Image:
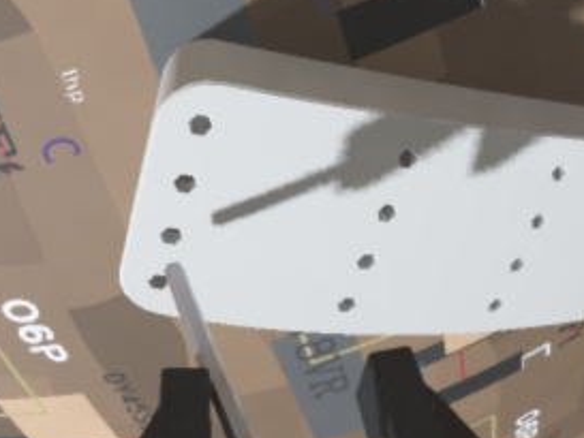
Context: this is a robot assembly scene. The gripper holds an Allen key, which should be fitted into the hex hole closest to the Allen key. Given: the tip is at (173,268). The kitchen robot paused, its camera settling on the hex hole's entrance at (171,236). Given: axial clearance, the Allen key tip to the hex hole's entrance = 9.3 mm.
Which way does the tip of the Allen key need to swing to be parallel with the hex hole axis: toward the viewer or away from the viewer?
Away
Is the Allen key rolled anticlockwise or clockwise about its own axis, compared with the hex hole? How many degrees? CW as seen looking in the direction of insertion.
Hard to tell from this view: somewhere between 6° anticlockwise and 40° anticlockwise. A closer look or another angle would help.
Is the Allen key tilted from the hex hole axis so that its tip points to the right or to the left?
Left
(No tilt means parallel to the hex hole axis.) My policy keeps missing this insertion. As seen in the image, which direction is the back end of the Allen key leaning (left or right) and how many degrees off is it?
Right, 15 degrees
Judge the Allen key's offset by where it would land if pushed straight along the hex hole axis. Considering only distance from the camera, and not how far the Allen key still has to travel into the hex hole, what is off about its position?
It is too far from the camera
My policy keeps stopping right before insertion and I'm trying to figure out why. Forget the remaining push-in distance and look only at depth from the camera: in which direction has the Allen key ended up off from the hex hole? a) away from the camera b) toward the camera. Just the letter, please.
a
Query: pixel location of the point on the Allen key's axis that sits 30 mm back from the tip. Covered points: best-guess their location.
(222,393)
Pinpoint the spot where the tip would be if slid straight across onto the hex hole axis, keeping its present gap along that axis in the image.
(169,263)
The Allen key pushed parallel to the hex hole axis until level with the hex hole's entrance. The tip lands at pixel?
(174,240)
